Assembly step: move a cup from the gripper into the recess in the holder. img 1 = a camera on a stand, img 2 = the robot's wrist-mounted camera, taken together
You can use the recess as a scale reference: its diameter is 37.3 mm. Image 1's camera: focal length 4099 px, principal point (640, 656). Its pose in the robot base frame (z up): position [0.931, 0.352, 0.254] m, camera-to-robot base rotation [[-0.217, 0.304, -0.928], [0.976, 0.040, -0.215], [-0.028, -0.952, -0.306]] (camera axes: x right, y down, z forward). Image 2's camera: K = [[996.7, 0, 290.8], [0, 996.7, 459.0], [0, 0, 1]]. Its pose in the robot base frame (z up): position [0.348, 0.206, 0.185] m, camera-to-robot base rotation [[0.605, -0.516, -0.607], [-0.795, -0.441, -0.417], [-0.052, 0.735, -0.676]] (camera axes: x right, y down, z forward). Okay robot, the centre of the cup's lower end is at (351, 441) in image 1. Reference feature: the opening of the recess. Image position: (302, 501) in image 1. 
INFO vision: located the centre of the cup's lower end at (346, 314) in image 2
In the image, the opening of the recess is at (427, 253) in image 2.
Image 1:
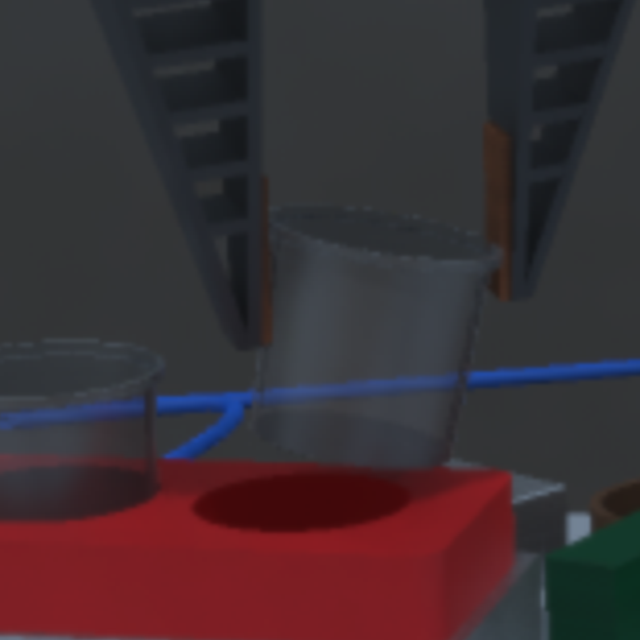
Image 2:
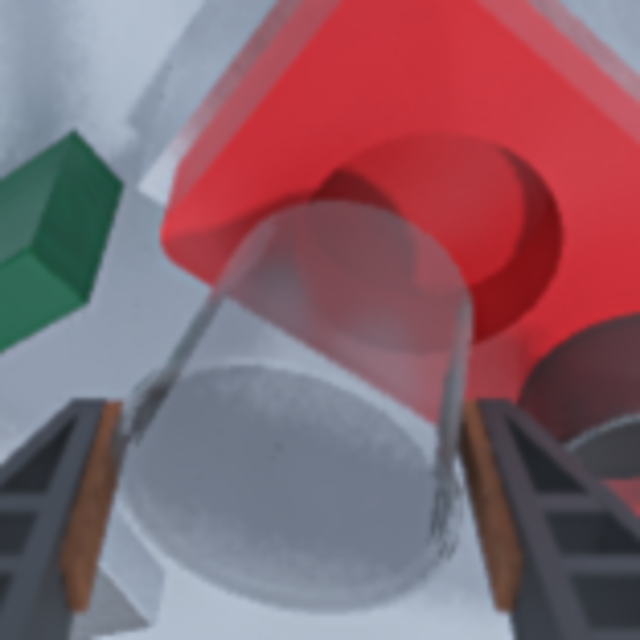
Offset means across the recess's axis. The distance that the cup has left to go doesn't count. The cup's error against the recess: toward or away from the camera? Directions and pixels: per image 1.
Away
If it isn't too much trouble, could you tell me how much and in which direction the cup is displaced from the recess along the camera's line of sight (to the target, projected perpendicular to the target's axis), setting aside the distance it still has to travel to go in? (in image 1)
8 mm away from the camera
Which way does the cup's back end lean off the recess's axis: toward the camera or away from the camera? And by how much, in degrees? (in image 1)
away, 1 degree
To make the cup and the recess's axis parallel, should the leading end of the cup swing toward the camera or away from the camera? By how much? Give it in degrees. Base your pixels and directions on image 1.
away, 1 degree
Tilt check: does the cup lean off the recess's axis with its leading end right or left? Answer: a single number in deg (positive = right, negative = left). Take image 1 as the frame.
-11
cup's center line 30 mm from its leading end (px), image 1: (377, 270)
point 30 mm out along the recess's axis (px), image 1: (292, 329)
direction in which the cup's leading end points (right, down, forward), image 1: [-0.17, 0.95, 0.26]
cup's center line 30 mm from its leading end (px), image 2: (293, 461)
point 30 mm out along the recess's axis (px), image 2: (437, 402)
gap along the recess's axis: 8 mm
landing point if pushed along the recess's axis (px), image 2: (346, 278)
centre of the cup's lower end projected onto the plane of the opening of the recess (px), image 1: (353, 486)
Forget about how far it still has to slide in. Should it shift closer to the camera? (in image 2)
Yes
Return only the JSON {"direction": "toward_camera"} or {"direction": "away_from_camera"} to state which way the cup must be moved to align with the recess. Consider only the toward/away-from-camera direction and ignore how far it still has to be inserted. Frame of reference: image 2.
{"direction": "toward_camera"}
